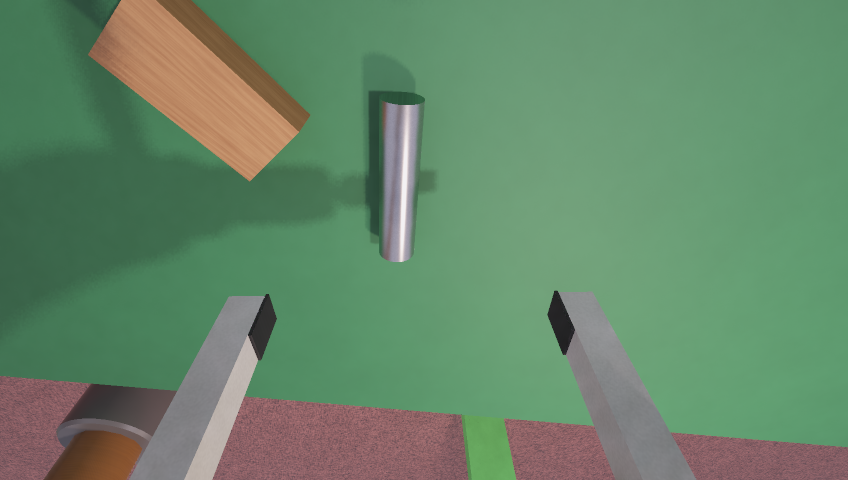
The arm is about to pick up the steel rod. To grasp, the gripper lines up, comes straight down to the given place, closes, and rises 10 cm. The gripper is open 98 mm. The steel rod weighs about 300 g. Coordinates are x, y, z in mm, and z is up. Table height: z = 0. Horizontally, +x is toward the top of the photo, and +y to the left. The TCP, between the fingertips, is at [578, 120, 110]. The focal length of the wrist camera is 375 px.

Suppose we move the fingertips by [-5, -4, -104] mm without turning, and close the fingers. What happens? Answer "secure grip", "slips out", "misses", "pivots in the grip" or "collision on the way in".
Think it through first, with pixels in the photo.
Open fingertips: [335, 180] and [503, 180]
Their height above the table: 6 mm
Way in: clear.
The fingers overlap it by 17 mm from their tips.
Width at the pads: 22 mm
Once gripped, the pads press on it head-on.
Weight: about 300 g
Center of mass: [399, 184], 0 mm horizontally from the middle of where it's gripped
The pads can hold that.
Answer: secure grip
